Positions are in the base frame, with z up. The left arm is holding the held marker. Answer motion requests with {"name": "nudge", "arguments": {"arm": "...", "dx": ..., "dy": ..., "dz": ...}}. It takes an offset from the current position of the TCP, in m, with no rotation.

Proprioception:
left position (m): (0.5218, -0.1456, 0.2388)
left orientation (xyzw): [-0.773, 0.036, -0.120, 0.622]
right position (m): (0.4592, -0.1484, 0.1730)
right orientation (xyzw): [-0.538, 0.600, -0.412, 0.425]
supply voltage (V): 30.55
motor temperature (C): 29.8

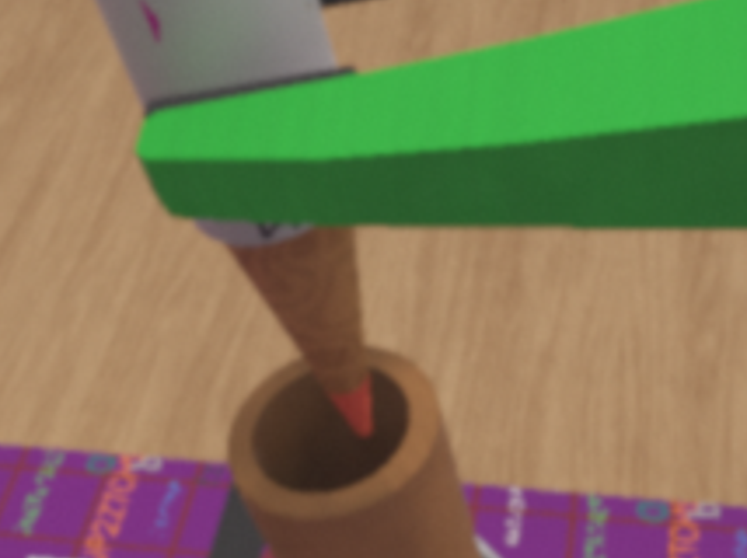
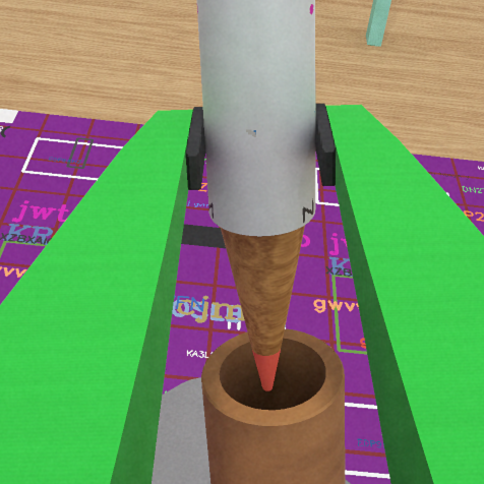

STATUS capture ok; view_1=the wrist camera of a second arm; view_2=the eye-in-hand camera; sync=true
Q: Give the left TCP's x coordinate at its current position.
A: 0.5218
